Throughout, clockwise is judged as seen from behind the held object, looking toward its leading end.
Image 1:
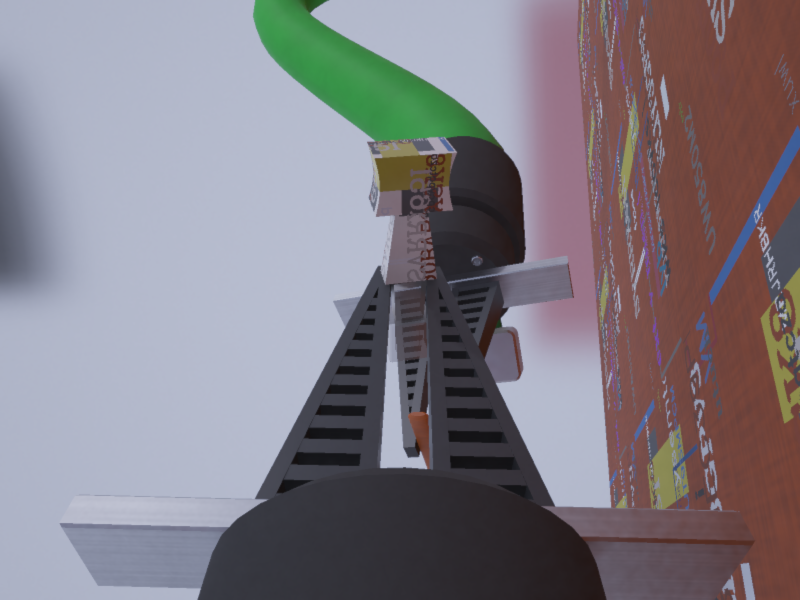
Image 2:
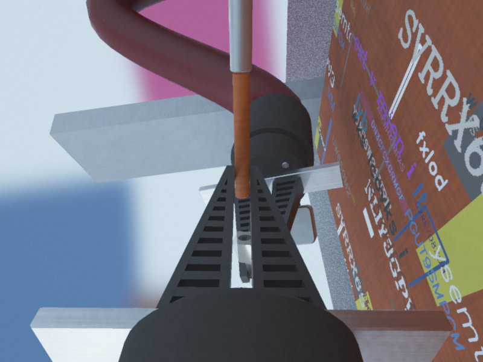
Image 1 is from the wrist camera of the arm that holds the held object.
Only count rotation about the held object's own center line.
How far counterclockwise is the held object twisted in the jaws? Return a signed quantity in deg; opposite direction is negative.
+13
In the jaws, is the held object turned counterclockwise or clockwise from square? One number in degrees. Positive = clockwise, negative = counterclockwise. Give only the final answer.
-13
